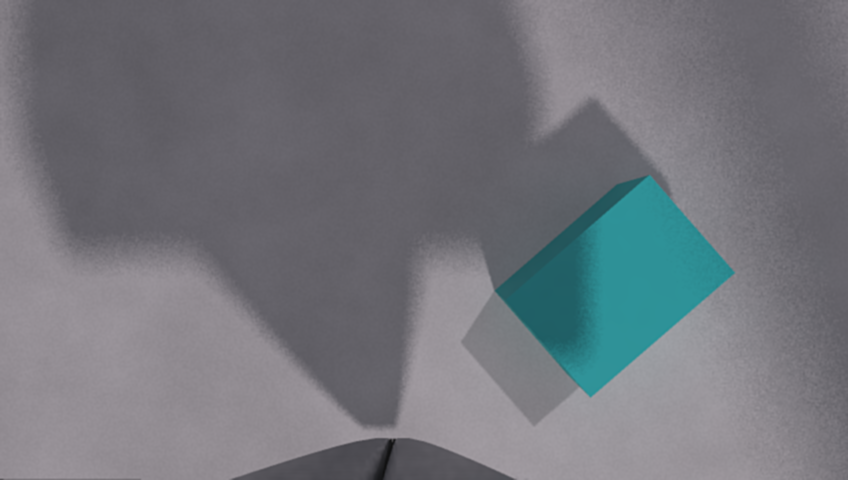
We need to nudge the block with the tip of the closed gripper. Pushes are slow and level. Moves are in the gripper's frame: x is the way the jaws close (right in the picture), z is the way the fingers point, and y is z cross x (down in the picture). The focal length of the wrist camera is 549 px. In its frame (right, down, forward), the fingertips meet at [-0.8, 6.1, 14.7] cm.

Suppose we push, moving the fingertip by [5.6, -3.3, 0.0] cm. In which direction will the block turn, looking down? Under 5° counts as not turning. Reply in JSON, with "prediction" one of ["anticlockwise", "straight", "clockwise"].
{"prediction": "anticlockwise"}

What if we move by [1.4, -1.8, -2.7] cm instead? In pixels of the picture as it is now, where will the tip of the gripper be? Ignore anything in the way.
[450, 437]
